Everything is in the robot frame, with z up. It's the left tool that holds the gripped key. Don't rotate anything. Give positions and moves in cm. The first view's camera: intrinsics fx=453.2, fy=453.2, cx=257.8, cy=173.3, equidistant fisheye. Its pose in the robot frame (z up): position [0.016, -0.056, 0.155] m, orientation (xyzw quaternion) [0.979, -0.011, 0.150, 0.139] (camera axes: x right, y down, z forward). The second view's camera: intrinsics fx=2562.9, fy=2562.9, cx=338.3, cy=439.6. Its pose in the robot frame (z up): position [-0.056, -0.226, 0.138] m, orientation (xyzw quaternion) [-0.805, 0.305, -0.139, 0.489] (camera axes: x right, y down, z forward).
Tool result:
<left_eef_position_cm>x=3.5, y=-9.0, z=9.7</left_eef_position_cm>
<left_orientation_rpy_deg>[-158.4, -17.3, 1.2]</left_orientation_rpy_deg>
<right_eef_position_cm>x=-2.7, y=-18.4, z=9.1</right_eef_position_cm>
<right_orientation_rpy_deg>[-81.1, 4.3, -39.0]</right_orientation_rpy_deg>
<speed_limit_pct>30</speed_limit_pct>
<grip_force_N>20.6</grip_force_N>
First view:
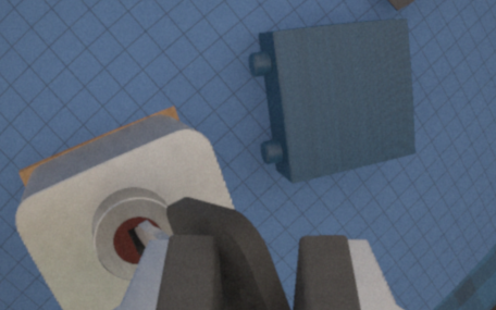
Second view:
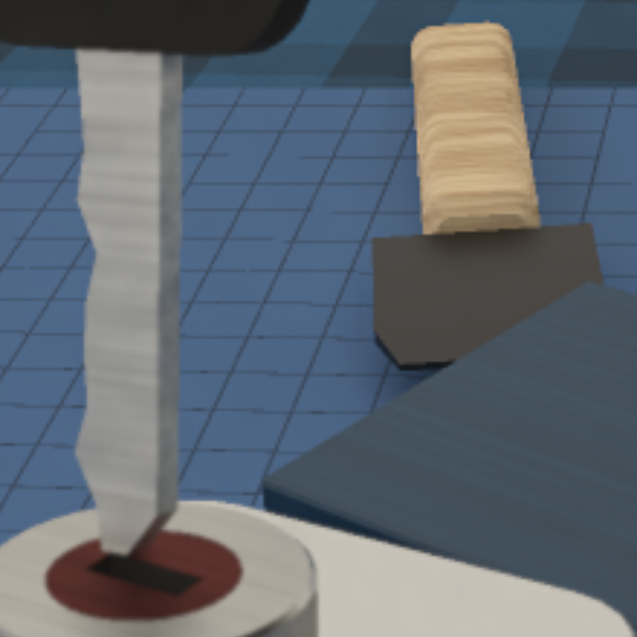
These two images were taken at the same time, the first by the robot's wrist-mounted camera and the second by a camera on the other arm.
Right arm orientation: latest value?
[-81.1, 4.3, -39.0]

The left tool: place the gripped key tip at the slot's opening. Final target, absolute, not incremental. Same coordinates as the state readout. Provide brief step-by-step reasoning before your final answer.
Now at x=3.5, y=-9.0, z=9.7
Move by x=-0.1, y=-0.3, z=0.0
x: 3.5 - 0.1 = 3.4
y: -9.0 - 0.3 = -9.3
z: 9.7 + 0.0 = 9.7
So: x=3.4, y=-9.3, z=9.7

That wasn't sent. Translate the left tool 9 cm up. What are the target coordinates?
x=3.5, y=-9.0, z=18.7
